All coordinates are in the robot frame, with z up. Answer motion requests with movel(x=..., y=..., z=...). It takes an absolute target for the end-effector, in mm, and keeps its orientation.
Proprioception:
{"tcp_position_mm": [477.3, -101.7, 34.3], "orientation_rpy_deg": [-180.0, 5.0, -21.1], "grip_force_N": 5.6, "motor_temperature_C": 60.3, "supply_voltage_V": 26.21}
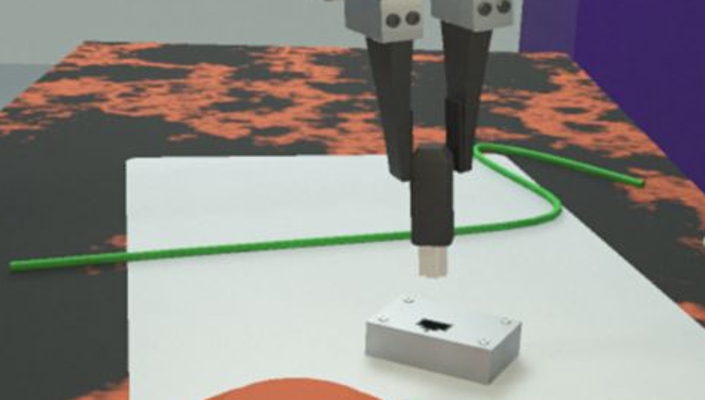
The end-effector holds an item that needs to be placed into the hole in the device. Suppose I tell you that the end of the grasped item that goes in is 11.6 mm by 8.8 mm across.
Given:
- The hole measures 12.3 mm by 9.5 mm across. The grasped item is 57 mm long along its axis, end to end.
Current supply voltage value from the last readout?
26.21 V
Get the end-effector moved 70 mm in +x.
movel(x=547.3, y=-101.7, z=34.3)
